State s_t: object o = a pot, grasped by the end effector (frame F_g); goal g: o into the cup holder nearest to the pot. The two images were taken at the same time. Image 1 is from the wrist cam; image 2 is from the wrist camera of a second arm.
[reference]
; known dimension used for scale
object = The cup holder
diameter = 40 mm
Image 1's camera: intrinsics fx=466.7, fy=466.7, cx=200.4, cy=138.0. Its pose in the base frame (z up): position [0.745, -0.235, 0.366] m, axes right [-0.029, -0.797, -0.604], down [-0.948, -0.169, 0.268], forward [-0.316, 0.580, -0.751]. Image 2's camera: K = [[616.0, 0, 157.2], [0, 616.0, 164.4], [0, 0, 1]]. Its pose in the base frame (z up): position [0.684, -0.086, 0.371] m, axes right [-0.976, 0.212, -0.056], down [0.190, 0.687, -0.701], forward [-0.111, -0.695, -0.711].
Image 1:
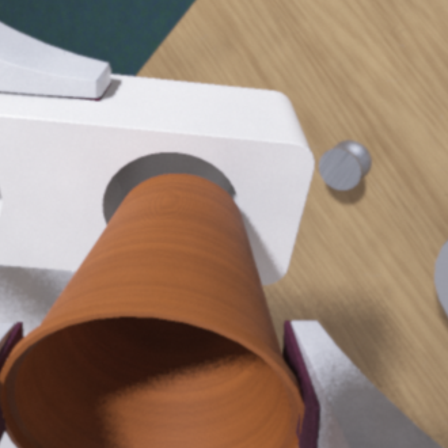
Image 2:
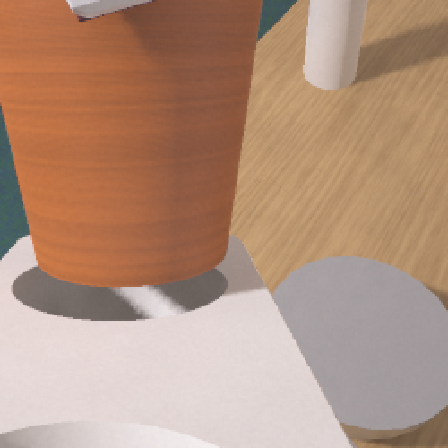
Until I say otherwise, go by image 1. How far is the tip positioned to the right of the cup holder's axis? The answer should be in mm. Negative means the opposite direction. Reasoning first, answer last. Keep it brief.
Tip at (180, 227), cup holder at (170, 210)
Gap along the axis ≈ 4.8 mm
Pushed straight in, it lands at (181, 217)
Its miss has a component of 10.7 px to the right
Scale that way ≈ 3.41 px/mm
Offset = 10.7 / 3.41 = 3.1 mm
Answer: 3.1
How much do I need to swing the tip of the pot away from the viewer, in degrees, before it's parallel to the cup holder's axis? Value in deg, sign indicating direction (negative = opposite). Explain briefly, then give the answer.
Tip at (180, 227)
50 mm back along its center line: (155, 390)
If it were straight, that would be at (170, 396)
The difference has a component of 5.0 px toward the viewer
At about 3.25 px/mm, that's 5.0 / 3.25 = 1.5 mm
Its rear end leans asin(1.5 / 50) = 2° that way, so its tip points away from the viewer
Answer: -2
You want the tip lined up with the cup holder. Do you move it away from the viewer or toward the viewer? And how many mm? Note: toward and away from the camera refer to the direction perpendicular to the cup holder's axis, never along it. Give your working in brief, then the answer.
Image 1: tip at (180, 227), cup holder at (170, 210)
Image 2: tip at (132, 251), cup holder at (120, 280)
Let g be the gap along the axis, d the offset away from image 1's camera, and s the offset to the right in image 1
s ≈ 3.1 mm
In image 1 it looks 4.5 mm out along the axis: 0.61 g + 0.79 d - 0.01 s = 4.5
In image 2 it looks 5.5 mm out along the axis: 0.95 g - 0.01 d + 0.31 s = 5.5
Solving: g = 4.8 mm, d = 2.0 mm
Answer: 2.0 mm toward
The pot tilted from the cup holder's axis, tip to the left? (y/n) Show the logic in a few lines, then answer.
Tip at (180, 227)
50 mm back along its center line: (155, 390)
If it were straight, that would be at (170, 396)
The difference has a component of 15.9 px to the left
At about 5.26 px/mm, that's 15.9 / 5.26 = 3.0 mm
Its rear end leans asin(3.0 / 50) = 3° that way, so its tip points to the right
Answer: No
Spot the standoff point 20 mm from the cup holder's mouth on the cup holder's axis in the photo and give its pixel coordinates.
(166, 259)
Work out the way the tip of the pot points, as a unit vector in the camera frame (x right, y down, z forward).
[0.06, -0.44, 0.89]
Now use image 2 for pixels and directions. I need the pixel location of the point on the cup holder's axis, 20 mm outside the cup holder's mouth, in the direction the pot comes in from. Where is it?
(119, 175)
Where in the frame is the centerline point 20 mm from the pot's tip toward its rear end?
(128, 148)
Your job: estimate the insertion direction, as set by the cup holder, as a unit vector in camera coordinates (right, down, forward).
[0.00, 0.99, 0.13]
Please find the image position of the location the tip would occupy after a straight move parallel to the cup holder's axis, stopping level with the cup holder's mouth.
(132, 275)
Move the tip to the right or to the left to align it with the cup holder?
Left
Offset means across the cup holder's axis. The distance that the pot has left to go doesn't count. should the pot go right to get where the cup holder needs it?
no
